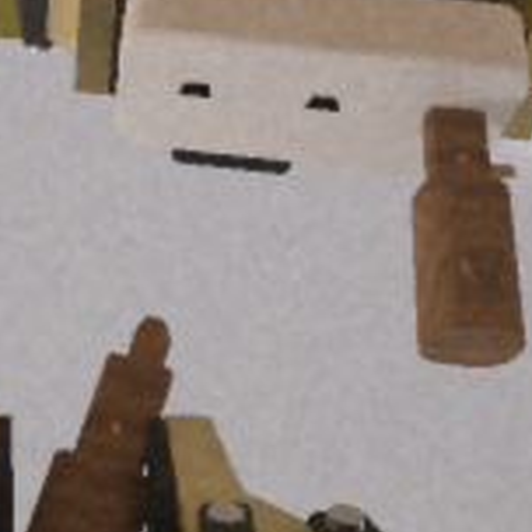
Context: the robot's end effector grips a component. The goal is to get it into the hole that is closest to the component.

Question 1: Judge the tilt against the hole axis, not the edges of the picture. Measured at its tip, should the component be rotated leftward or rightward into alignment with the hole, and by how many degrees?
Leftward, 11.5°
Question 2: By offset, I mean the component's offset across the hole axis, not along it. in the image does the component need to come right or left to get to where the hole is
right
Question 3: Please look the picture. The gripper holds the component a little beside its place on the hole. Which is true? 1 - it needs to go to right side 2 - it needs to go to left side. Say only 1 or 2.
1
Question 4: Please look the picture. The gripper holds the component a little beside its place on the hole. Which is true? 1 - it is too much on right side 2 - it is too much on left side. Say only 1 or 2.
2
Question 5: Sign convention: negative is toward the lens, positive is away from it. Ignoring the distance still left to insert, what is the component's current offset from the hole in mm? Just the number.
-2.6
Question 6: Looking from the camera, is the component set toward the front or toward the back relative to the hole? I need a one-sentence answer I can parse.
It is set toward the front.
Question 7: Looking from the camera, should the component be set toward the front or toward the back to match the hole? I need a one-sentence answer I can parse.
It should be set toward the back.
